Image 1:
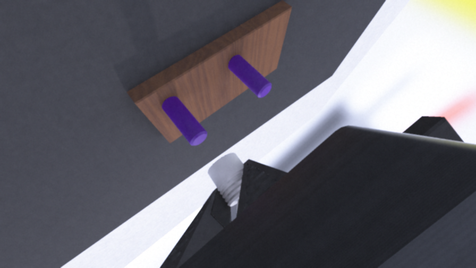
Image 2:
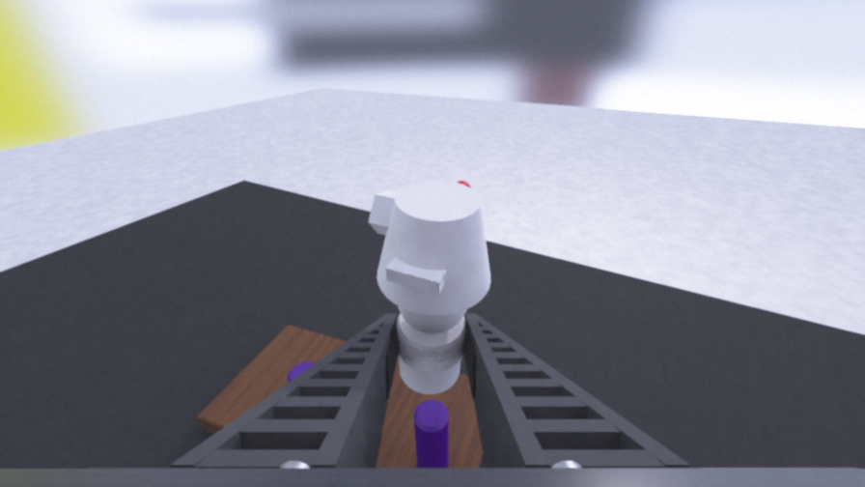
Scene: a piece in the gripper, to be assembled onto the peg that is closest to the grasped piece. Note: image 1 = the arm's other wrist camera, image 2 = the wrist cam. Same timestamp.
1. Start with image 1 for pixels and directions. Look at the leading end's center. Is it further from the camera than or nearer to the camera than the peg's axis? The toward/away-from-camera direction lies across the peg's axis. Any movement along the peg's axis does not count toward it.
Further
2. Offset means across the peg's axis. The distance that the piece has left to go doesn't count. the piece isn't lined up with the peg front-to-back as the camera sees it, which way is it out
back, away from the camera
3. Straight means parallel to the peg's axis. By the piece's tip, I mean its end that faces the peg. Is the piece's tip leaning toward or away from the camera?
It's leaning away from the camera.
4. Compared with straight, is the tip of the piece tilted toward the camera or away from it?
The tip is tilted 3.7° away from the camera.
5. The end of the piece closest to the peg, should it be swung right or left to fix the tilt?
It should be swung left.
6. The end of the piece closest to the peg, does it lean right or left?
It leans right.
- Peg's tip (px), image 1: (200, 139)
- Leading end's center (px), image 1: (221, 163)
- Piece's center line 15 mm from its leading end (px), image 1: (233, 180)
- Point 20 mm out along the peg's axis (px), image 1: (216, 159)
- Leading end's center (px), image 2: (429, 367)
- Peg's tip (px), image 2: (431, 413)
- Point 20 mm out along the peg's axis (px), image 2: (430, 382)
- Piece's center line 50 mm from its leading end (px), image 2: (434, 273)
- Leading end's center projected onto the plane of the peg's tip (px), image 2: (430, 403)
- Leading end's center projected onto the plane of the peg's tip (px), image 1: (203, 140)
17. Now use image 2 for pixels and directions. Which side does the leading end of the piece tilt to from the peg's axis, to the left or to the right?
Left
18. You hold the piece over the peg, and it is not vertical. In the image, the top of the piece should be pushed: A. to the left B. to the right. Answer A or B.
A
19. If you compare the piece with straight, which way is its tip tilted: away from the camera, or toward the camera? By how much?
Away from the camera, 4.6 degrees
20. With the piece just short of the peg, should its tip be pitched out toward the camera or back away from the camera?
Out toward the camera
